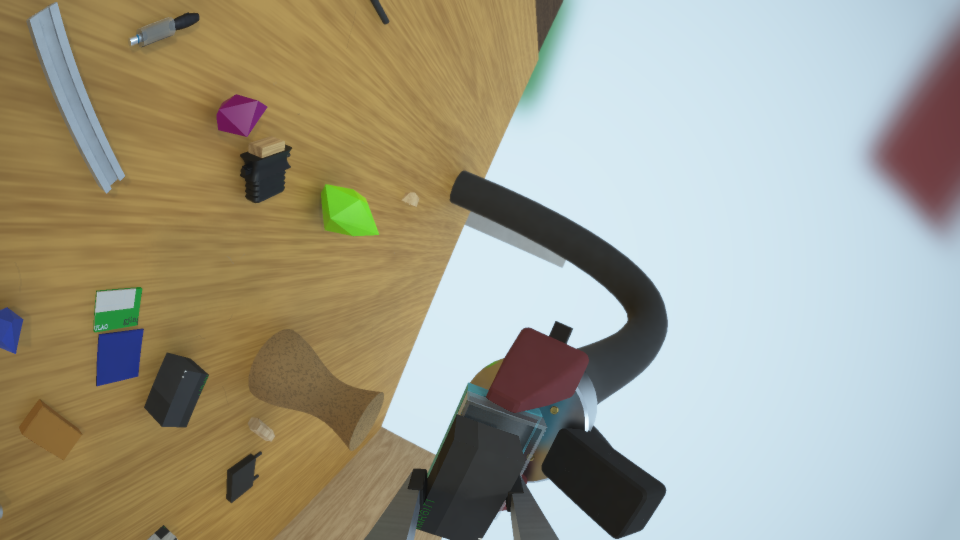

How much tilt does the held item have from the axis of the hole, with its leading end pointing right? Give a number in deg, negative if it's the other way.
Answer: 0

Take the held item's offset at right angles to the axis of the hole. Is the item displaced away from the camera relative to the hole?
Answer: No

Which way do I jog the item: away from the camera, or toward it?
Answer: away

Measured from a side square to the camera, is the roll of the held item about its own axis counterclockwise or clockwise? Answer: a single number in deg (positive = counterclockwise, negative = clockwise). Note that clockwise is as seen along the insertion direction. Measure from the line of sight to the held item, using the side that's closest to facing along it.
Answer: -20

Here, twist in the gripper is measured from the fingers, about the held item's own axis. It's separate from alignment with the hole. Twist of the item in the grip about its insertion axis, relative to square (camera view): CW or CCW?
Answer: CW

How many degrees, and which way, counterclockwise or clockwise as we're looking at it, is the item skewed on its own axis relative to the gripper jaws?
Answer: 20 degrees clockwise
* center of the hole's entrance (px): [482, 465]
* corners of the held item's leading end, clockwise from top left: [456, 413], [518, 435], [476, 515], [419, 496]
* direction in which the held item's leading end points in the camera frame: [-0.01, -0.04, 1.00]
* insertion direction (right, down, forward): [-0.01, -0.03, 1.00]
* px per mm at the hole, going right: 2.3
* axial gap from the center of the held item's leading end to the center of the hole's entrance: 5.3 mm
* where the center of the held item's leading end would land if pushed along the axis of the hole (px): [467, 462]
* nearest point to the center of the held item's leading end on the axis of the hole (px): [483, 472]
